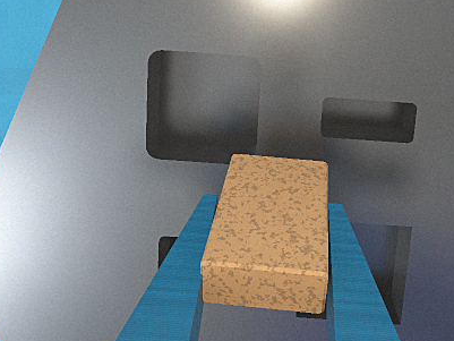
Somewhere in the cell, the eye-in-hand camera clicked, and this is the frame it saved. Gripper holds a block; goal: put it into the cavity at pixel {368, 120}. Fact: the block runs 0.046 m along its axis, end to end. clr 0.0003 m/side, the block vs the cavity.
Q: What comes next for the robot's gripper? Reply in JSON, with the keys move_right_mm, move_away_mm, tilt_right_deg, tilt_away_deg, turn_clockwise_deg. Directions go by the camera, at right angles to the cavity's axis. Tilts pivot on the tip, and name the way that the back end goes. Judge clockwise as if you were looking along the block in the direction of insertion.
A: {"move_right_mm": 28.4, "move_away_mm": -7.6, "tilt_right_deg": 6, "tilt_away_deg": -12, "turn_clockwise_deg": 0}

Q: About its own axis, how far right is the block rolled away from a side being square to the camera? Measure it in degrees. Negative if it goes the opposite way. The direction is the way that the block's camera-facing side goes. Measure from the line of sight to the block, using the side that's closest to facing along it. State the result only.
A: -3

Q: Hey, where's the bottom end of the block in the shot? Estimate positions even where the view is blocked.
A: (278, 174)

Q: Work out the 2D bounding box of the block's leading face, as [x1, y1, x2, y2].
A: [233, 154, 325, 193]

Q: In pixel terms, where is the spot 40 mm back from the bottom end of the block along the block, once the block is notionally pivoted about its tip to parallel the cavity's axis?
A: (275, 237)

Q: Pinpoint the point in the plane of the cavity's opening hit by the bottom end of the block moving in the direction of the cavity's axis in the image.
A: (279, 163)
